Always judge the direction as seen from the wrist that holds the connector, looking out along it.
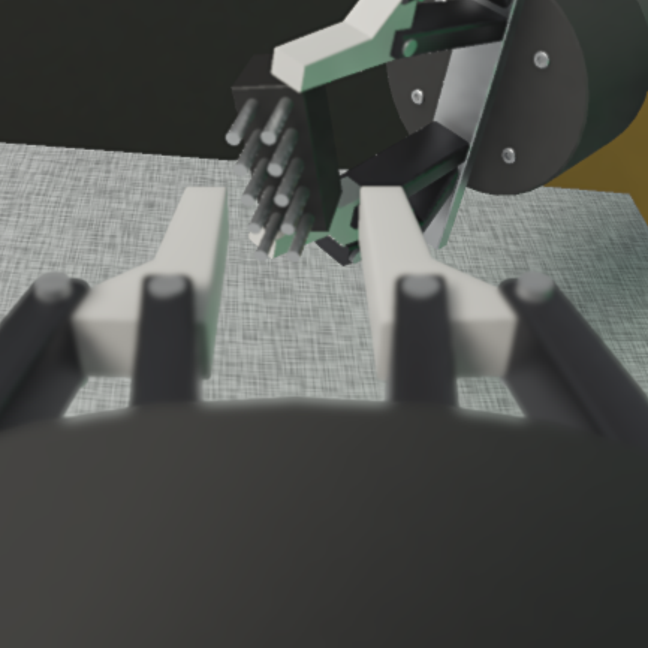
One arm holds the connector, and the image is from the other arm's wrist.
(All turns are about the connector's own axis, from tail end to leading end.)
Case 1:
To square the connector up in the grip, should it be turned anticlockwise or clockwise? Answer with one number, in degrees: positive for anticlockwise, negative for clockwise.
17.9
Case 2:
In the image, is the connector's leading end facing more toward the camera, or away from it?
toward
